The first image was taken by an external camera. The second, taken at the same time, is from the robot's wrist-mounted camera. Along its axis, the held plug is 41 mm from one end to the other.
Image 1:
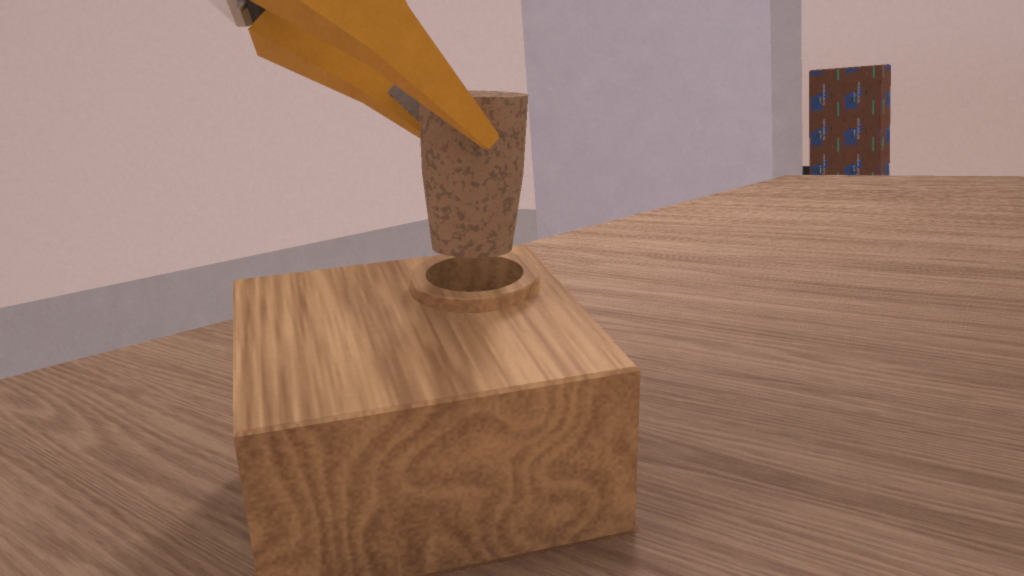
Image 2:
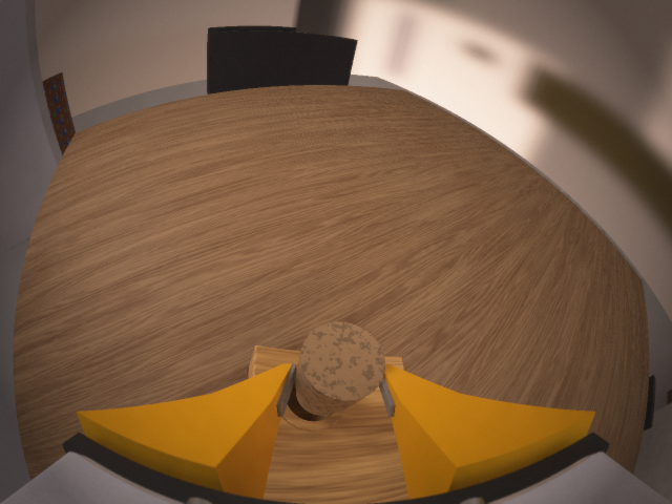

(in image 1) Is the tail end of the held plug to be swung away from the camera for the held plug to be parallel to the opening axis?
No

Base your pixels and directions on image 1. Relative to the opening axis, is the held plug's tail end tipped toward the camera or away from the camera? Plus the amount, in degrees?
Away, 7.2°

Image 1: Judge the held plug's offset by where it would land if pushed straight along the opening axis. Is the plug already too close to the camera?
Yes

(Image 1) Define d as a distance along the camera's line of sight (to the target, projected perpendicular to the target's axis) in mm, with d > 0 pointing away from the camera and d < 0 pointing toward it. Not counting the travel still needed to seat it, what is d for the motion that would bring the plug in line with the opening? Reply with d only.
1.2

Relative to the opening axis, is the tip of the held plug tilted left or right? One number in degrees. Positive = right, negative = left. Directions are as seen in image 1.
-2.9

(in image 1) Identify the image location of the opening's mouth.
(474, 272)

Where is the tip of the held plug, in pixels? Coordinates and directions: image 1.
(472, 248)

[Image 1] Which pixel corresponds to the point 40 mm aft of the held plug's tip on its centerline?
(473, 96)

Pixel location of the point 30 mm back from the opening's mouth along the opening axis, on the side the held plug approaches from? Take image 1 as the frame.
(469, 165)

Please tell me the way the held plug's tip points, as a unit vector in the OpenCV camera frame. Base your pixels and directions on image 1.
[-0.02, 0.96, 0.27]

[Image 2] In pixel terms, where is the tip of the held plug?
(319, 392)

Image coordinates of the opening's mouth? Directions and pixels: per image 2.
(312, 394)

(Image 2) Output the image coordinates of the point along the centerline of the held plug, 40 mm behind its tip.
(344, 359)

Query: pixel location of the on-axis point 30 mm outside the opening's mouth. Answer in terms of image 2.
(335, 379)

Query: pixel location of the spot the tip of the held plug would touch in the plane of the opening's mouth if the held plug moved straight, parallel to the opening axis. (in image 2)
(314, 395)

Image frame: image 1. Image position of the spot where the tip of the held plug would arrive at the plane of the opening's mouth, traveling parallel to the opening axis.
(473, 274)
